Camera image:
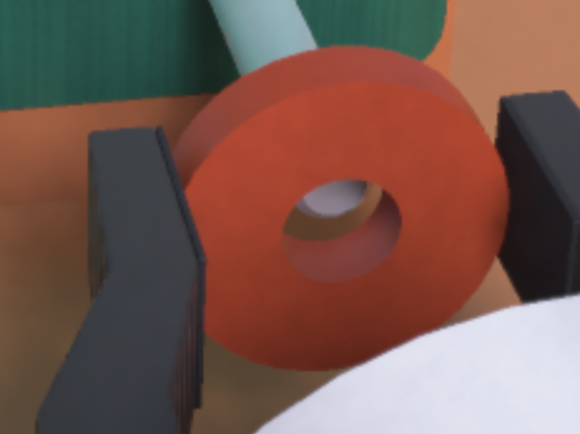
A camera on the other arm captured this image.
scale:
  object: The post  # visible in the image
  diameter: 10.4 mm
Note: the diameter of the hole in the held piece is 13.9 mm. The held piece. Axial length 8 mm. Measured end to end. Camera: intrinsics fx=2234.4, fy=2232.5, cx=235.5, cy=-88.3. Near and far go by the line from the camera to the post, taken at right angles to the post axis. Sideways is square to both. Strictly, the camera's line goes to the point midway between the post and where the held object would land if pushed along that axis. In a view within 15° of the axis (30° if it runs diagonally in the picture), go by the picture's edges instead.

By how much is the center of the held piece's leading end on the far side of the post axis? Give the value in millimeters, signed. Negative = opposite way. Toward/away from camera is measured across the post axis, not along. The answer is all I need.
-1
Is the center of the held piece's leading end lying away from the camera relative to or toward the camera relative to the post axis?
toward
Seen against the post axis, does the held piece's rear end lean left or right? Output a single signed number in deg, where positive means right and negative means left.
0
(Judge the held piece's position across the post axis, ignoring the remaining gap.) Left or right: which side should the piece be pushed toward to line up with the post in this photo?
right
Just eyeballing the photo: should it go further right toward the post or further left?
It should go further right.
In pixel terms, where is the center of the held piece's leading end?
(324, 191)
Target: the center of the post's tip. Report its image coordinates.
(334, 187)
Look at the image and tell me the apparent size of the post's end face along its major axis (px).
66 px
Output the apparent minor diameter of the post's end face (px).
53 px
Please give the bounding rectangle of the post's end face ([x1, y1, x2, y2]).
[302, 159, 366, 214]
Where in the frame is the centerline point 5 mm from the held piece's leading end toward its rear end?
(335, 216)
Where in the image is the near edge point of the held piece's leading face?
(267, 62)
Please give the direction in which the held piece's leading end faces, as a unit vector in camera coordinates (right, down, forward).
[-0.21, -0.45, 0.87]
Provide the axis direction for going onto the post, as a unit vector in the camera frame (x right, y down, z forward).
[-0.21, -0.45, 0.87]
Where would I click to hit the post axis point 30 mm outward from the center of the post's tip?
(405, 346)
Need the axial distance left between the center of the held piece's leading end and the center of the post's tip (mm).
1 mm
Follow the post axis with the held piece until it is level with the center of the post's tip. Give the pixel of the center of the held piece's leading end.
(321, 184)
